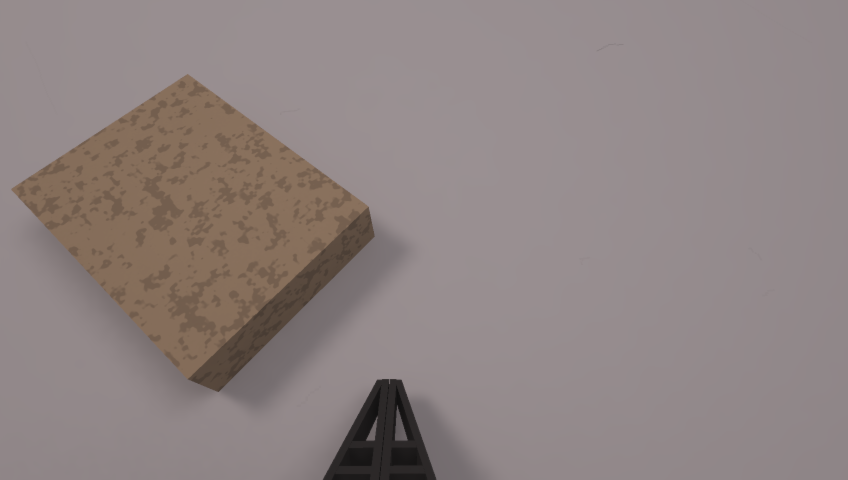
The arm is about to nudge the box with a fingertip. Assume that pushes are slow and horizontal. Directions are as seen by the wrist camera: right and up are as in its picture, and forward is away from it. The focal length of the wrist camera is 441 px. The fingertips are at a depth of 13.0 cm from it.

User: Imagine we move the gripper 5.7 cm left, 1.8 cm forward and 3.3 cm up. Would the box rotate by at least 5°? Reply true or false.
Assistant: true

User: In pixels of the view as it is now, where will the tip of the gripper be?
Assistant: [224, 272]

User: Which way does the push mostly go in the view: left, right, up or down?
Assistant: left
